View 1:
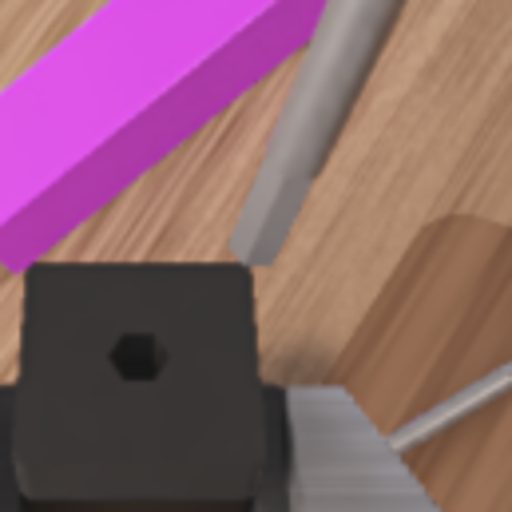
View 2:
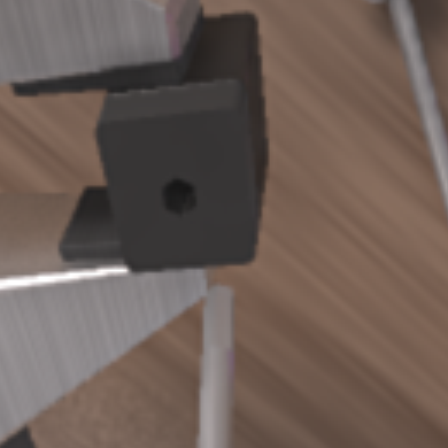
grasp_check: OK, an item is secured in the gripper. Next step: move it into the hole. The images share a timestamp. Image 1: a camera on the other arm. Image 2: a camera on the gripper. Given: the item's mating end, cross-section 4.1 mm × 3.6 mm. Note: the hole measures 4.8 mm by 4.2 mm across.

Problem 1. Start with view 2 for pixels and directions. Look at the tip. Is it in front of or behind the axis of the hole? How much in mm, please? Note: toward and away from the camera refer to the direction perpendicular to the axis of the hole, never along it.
behind, 6.4 mm
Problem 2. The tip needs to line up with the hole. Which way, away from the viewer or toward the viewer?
toward
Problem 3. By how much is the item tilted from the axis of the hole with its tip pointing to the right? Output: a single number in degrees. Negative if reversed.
-6
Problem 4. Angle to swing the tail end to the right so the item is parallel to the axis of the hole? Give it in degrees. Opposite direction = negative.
-6
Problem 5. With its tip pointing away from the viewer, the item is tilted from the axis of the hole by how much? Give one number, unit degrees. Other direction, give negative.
-10
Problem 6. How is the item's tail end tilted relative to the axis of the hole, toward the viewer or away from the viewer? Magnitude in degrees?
away, 10°
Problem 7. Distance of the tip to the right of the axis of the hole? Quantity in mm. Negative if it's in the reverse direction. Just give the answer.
7.4
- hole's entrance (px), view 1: (138, 356)
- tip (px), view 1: (253, 248)
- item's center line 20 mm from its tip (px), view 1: (347, 43)
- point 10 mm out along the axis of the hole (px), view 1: (138, 284)
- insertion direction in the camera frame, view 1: [0.00, 0.58, 0.82]
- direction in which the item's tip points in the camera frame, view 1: [-0.20, 0.60, 0.77]
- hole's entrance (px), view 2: (179, 197)
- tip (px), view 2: (220, 295)
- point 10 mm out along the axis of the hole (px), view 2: (169, 244)
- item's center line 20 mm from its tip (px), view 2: (216, 424)
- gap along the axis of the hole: 7.5 mm
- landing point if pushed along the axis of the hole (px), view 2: (225, 260)
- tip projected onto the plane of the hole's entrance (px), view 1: (245, 303)
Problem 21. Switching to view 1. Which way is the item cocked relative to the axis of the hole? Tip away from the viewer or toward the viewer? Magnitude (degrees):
toward, 4°
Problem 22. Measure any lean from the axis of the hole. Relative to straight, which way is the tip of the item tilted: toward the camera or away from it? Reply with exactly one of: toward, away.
toward
